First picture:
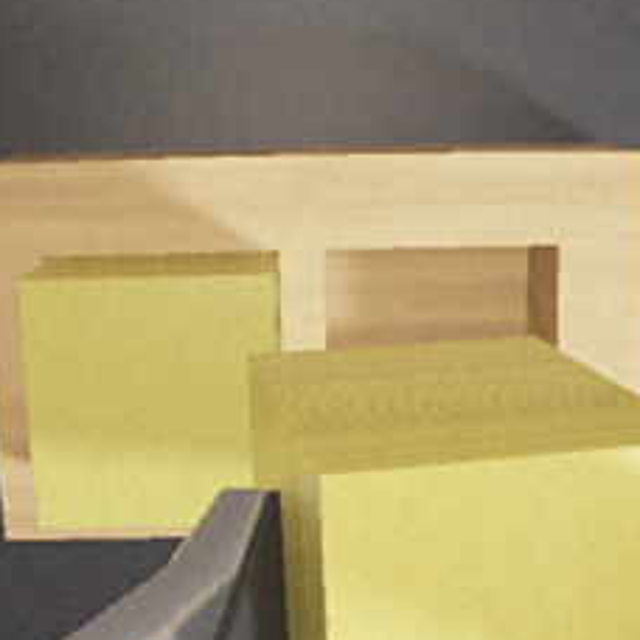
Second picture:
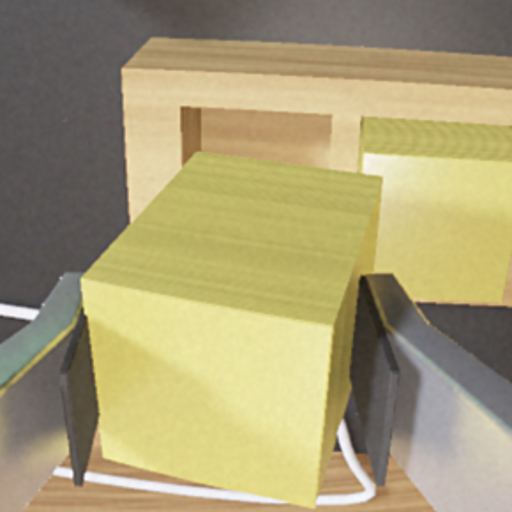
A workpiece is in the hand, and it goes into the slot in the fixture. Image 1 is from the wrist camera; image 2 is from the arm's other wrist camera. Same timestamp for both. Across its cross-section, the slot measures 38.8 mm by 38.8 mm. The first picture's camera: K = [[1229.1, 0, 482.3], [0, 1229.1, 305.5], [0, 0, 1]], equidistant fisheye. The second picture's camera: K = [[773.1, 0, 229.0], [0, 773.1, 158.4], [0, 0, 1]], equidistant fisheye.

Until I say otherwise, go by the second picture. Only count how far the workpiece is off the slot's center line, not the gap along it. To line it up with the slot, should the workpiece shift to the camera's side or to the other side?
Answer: the other side
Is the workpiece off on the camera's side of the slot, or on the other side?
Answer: the camera's side
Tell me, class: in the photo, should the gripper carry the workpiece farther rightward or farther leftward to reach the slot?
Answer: It should carry it farther leftward.
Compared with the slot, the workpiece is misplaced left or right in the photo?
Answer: Right
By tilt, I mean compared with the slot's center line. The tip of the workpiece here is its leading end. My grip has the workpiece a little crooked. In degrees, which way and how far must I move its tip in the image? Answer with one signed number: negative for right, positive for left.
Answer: 9°
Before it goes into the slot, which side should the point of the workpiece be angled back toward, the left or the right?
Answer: It should be angled back toward the left.
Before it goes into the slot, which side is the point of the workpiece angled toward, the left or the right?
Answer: It's angled toward the right.
